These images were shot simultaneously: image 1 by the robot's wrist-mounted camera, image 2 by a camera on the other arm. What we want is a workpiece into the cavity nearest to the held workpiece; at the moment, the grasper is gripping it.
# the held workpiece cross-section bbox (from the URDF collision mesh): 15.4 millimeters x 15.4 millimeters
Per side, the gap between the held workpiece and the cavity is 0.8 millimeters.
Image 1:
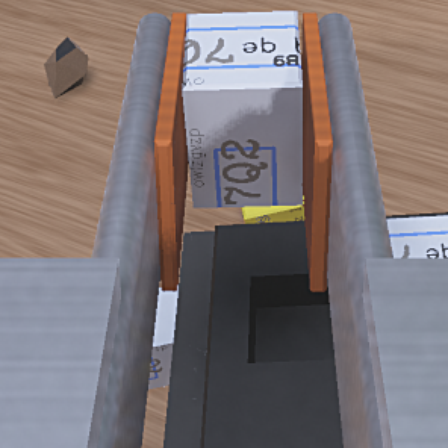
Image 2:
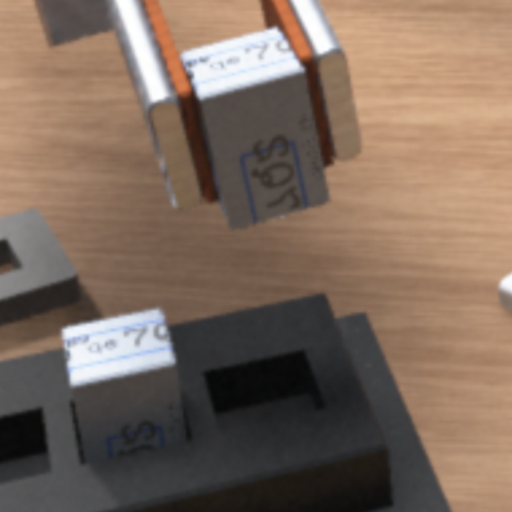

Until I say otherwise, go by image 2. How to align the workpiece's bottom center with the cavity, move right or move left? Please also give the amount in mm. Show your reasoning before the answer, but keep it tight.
Bottom at (270, 194), cavity at (263, 389)
Gap along the axis ≈ 35.9 mm
Pushed straight in, it lands at (291, 384)
Its miss has a component of 28.0 px right
Scale that way ≈ 6.31 px/mm
Offset = 28.0 / 6.31 = 4.4 mm
Answer: 4.4 mm left
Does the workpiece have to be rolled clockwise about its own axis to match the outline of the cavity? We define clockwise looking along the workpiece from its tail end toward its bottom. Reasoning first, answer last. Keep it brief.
Across its bottom, its midline runs from (223, 207) to (315, 181)
Matched to the cavity, that would run from (223, 207) to (315, 182)
So it's rolled about 2° counterclockwise
Answer: Yes
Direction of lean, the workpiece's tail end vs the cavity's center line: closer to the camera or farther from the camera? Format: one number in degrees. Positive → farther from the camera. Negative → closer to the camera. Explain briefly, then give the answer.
If it were straight, the workpiece would be seen about 60° from end-on
It's seen about 59° from end-on
Its tail end leans 60 - 59 = 1° closer to the camera, so its bottom points farther from the camera
Answer: -1
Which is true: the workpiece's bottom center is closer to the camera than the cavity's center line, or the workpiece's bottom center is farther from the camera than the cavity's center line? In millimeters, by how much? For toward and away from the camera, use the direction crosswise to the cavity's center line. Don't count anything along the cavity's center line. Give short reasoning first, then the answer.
Image 2: bottom at (270, 194), cavity at (263, 389)
Image 1: bottom at (247, 168), cavity at (299, 315)
Let g be the gap along the axis, d the offset away from image 2's camera, and s the offset to the right in image 2
s ≈ 4.4 mm
In image 2 it looks 29.1 mm out along the axis: 0.8 g + 0.59 d - 0.01 s = 29.1
In image 1 it looks 21.5 mm out along the axis: 0.58 g - 0.79 d + 0.19 s = 21.5
Solving: g = 36.1 mm, d = 0.4 mm
Answer: 0.4 mm farther
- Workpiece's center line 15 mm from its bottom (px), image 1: (244, 93)
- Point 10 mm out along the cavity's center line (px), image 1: (293, 278)
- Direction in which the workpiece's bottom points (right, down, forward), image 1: [0.03, 0.79, 0.61]
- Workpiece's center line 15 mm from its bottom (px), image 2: (251, 110)
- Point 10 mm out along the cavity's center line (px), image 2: (257, 338)
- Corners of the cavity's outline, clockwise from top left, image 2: (202, 371), (304, 349), (326, 408), (219, 433)
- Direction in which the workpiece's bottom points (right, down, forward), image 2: [0.09, 0.88, 0.46]
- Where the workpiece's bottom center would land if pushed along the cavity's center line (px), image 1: (273, 315)
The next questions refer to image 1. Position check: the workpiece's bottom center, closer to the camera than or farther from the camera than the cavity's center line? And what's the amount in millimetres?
0.8 mm farther
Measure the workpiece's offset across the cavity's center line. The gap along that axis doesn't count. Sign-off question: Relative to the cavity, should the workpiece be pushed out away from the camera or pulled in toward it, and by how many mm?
In toward the camera, 0.8 mm
